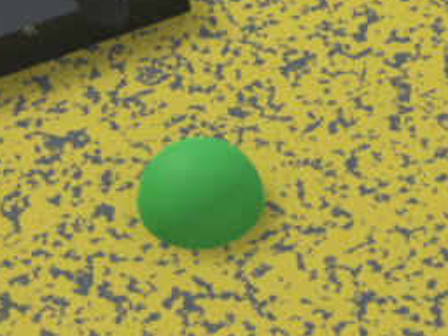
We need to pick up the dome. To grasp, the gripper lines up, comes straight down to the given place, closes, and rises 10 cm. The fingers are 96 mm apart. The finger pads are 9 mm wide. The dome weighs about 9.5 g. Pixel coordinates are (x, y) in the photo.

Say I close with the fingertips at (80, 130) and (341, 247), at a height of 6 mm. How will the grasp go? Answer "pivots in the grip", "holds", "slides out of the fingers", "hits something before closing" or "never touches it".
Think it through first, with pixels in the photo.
Way in: clear.
The fingers overlap it by 14 mm from their tips.
Width at the pads: 37 mm
Once gripped, the pads press on it about 20° from head-on.
Weight: about 9.5 g
Center of mass: (199, 184), 2 mm horizontally from the middle of where it's gripped
The pads can hold that.
Answer: holds
